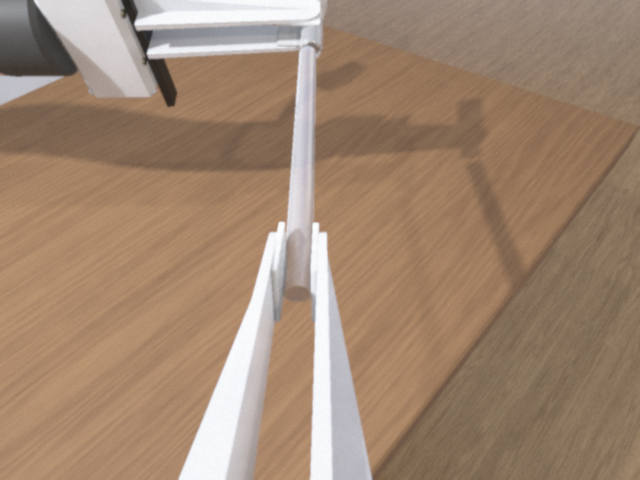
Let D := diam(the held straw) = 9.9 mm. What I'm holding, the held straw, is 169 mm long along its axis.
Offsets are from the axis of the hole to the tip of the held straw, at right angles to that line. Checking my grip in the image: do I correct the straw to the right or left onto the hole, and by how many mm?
Right, 2 mm
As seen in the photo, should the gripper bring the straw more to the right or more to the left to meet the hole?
It should bring it more to the right.
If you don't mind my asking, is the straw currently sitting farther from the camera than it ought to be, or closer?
closer
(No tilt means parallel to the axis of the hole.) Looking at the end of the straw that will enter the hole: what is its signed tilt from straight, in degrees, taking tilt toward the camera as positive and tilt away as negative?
-14°
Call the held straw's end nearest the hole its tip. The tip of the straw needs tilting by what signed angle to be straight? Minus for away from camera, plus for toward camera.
+14°
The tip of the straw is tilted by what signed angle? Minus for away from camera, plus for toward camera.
-14°
